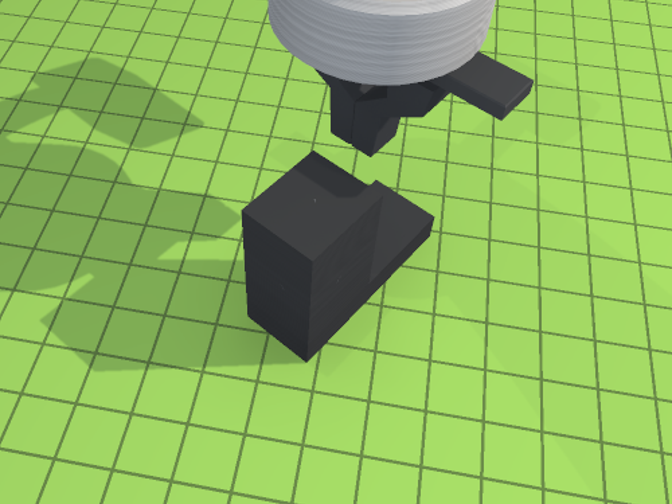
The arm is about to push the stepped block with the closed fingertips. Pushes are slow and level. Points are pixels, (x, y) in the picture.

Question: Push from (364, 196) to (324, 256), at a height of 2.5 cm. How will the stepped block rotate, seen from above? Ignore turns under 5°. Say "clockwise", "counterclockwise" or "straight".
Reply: straight
